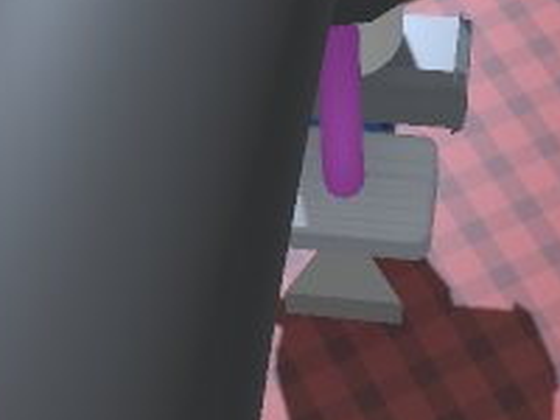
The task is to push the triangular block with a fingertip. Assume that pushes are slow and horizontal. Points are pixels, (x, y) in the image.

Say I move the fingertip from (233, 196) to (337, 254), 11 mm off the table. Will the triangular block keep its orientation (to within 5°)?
No
